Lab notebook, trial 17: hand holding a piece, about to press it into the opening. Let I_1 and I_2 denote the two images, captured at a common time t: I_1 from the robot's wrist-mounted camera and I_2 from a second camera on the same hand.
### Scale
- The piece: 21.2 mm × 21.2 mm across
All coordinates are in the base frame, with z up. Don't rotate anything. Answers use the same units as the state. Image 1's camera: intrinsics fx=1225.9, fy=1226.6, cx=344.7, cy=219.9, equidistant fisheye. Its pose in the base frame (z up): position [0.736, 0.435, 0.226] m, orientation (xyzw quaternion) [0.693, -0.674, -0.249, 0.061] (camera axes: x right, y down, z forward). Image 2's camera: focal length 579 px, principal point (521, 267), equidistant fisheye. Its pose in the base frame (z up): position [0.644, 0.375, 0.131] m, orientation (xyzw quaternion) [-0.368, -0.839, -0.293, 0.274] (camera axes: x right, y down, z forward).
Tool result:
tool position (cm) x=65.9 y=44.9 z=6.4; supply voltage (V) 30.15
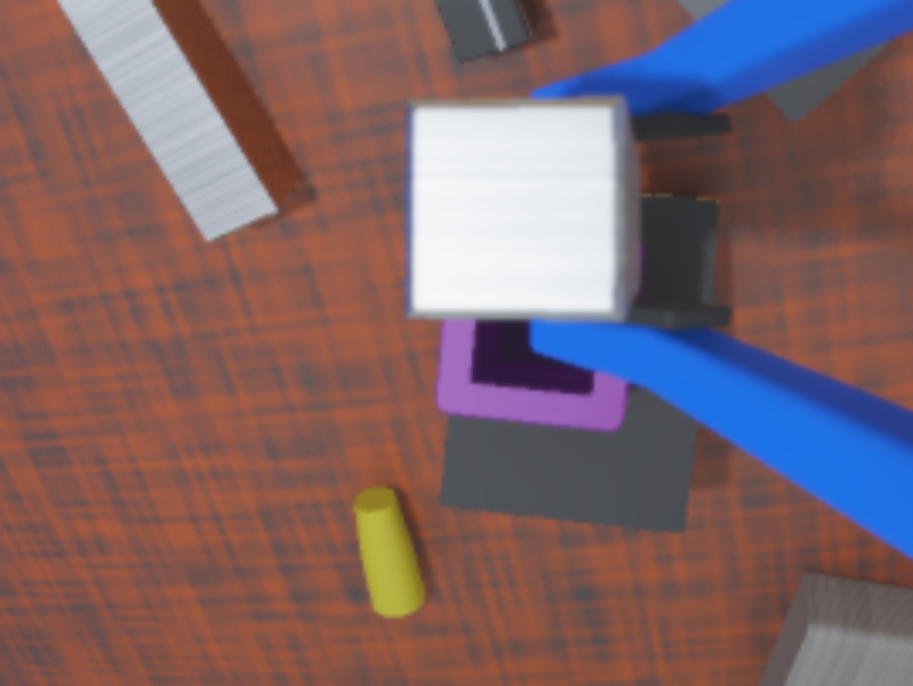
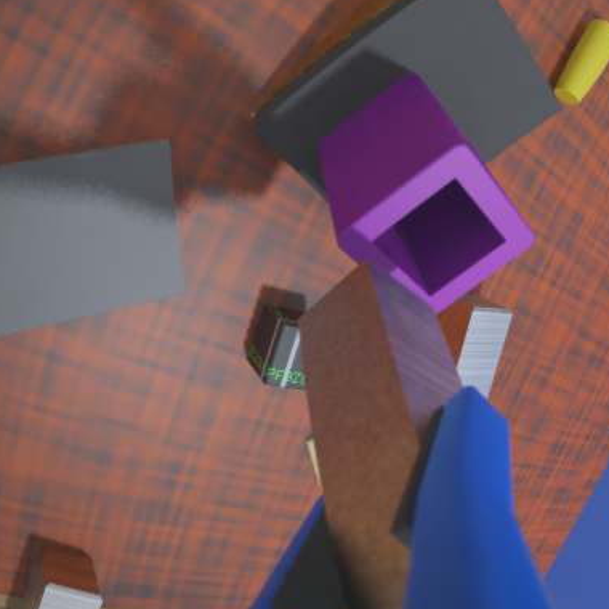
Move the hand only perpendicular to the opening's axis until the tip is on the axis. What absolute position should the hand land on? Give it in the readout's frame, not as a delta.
x=64.1 y=45.6 z=7.3

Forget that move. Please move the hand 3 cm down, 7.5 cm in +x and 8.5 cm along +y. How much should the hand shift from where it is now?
x=7.5 y=8.5 z=-3.0
